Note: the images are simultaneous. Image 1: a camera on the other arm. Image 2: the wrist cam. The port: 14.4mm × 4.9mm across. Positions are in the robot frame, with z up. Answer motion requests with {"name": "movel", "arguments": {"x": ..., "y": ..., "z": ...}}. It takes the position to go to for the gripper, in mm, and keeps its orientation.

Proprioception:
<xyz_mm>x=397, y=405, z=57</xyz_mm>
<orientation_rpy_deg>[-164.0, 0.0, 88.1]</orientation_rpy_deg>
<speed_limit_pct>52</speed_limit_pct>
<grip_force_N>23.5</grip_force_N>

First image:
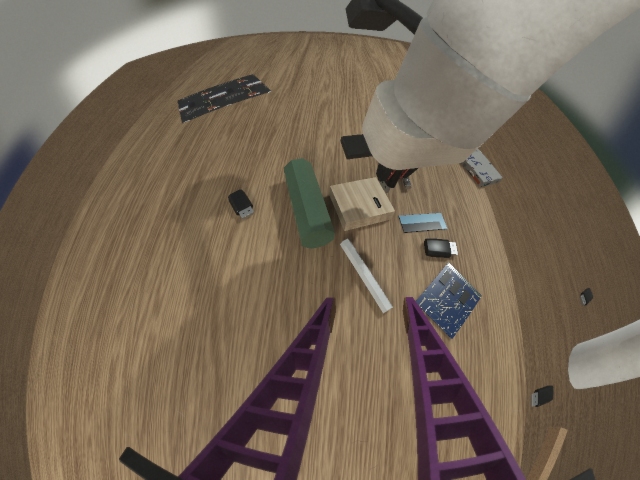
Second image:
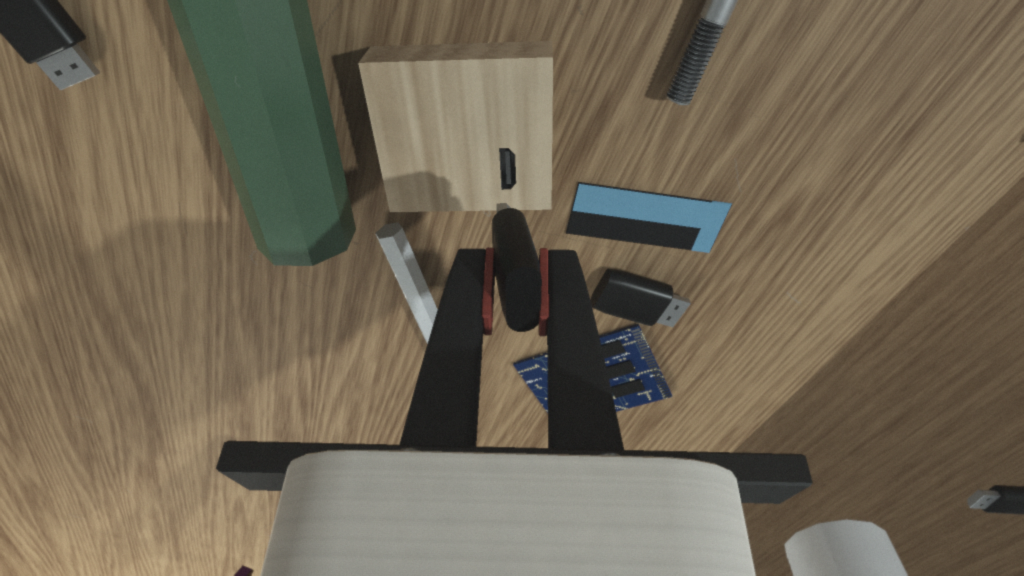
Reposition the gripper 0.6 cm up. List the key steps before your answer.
Now at x=397, y=405, z=57
Move by x=0, y=0, z=6
x: 397 + 0 = 397
y: 405 + 0 = 405
z: 57 + 6 = 63
=> {"name": "movel", "arguments": {"x": 397, "y": 405, "z": 63}}

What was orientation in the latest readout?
[-164.0, 0.0, 88.1]
